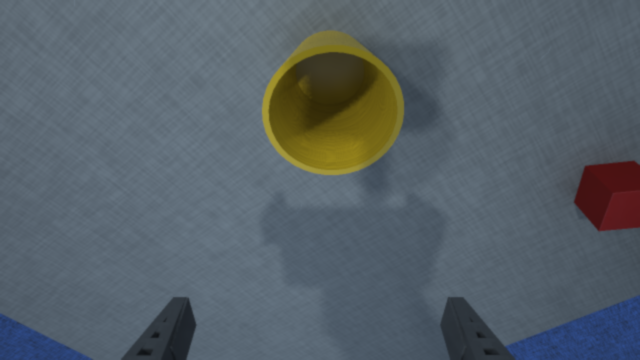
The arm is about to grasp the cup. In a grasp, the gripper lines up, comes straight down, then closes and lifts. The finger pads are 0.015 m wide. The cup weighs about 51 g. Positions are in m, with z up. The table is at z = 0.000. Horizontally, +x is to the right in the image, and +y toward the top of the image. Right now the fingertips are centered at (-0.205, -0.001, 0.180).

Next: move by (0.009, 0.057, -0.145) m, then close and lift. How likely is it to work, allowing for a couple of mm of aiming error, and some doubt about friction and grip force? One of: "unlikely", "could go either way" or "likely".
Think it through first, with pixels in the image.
Open fingertips: (258, 24) and (409, 24)
Their height above the table: 0.035 m
Way in: clear.
The fingers overlap it by 0.037 m from their tips.
They meet a corner or a slope.
That's too steep for friction to hold.
Answer: unlikely

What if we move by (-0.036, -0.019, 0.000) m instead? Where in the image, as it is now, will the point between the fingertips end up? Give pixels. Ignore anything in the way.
(217, 344)

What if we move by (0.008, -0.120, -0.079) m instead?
(330, 324)

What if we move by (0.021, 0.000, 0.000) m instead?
(382, 311)

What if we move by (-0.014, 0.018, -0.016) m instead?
(276, 237)

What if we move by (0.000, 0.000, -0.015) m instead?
(318, 276)

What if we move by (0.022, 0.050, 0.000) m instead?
(403, 190)
